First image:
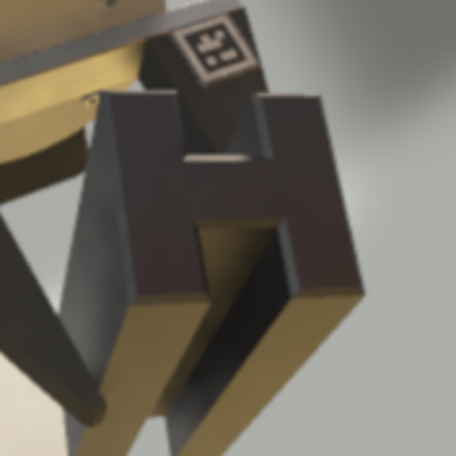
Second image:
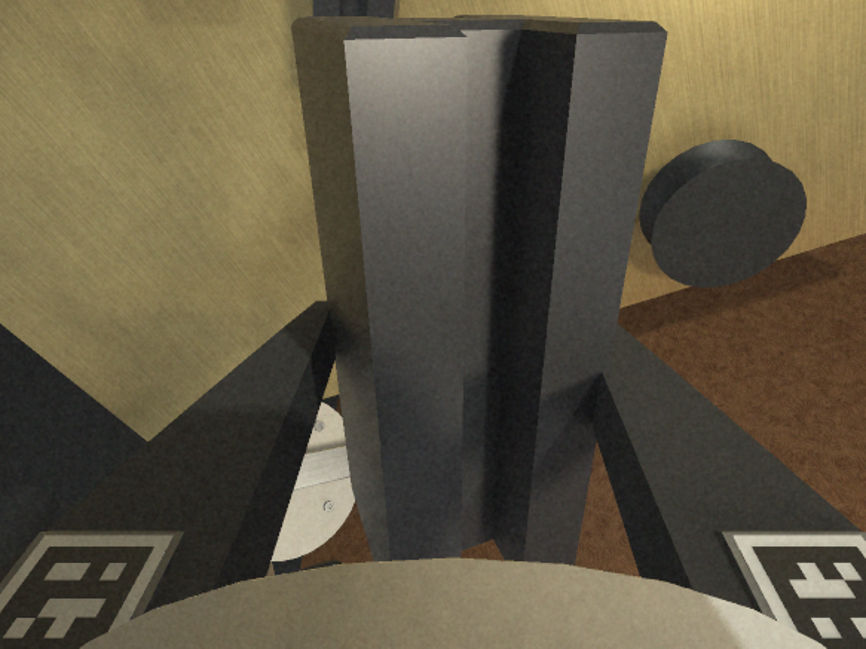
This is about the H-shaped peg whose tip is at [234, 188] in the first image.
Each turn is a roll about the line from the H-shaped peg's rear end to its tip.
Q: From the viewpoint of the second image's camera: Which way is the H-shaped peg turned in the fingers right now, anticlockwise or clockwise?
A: anticlockwise
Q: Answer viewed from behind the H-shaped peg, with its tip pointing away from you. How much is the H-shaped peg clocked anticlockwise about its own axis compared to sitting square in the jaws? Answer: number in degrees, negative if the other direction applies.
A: 22
